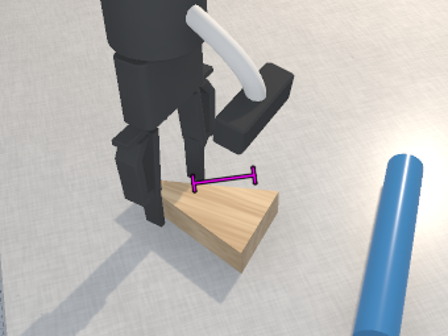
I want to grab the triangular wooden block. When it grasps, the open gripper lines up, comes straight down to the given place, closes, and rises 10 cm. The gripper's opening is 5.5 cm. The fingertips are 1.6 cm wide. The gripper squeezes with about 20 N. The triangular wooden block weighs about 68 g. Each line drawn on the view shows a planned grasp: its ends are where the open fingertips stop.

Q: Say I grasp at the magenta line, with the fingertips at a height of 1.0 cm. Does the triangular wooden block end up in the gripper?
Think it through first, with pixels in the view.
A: Open fingertips: (193, 183) and (254, 175)
Way in: clear.
Between the pads: nothing. They close 0.8 cm to the side of it.
Answer: No
